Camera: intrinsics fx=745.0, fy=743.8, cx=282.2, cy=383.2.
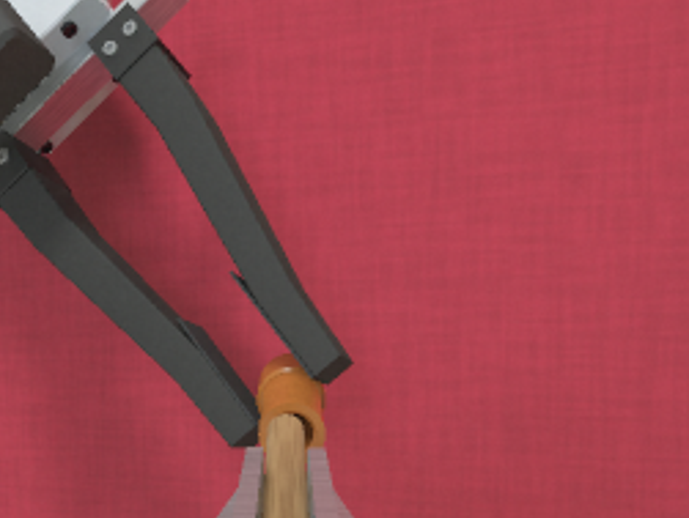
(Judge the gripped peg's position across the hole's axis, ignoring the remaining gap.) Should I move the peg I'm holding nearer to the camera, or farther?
I should move it farther.
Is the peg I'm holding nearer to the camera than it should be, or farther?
It's nearer than it should be.
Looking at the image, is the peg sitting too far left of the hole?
Yes
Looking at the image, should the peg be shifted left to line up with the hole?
No
